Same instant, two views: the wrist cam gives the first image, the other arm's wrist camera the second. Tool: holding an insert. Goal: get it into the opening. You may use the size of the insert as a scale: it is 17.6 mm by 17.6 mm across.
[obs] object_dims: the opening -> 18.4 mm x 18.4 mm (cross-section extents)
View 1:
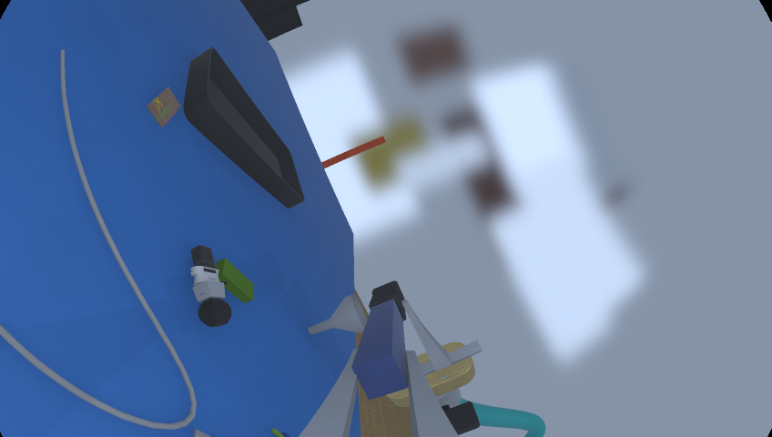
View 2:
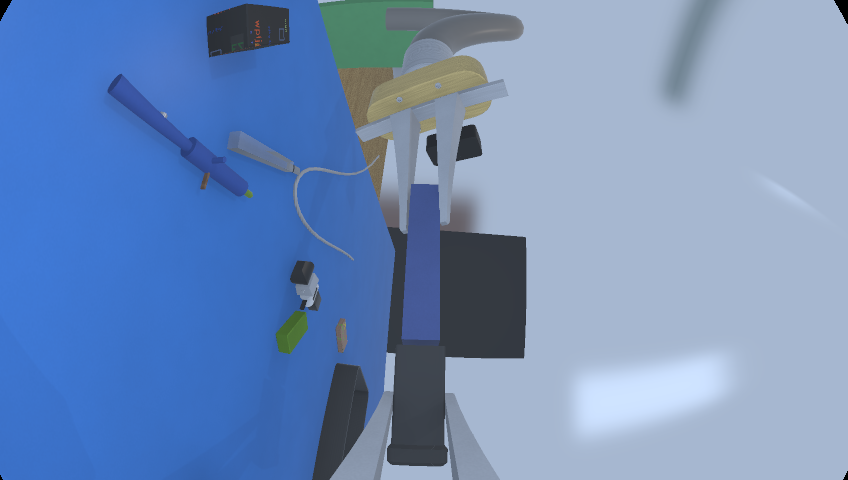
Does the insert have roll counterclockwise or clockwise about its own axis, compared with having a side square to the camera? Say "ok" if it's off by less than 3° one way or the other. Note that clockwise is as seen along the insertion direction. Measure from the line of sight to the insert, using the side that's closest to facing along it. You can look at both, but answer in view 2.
ok
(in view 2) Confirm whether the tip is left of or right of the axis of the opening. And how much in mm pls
0 mm
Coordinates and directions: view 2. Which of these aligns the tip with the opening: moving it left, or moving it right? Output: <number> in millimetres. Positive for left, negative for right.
0
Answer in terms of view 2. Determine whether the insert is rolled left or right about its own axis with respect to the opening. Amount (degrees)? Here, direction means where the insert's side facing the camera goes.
0°
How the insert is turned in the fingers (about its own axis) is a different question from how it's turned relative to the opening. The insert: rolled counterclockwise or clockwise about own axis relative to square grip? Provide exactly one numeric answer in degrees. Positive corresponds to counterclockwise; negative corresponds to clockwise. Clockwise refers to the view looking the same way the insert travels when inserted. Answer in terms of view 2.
25
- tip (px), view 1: (387, 313)
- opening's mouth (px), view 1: (387, 312)
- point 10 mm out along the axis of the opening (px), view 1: (387, 316)
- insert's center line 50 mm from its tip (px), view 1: (384, 338)
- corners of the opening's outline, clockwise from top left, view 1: (371, 306), (394, 297), (403, 318), (381, 327)
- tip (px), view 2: (420, 344)
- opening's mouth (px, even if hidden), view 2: (420, 350)
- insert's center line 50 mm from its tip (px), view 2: (423, 255)
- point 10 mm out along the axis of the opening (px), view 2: (421, 330)
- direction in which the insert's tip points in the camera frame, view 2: [-0.03, 0.85, -0.52]
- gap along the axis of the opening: 3 mm
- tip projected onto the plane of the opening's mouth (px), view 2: (420, 350)
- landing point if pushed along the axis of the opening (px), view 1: (387, 312)
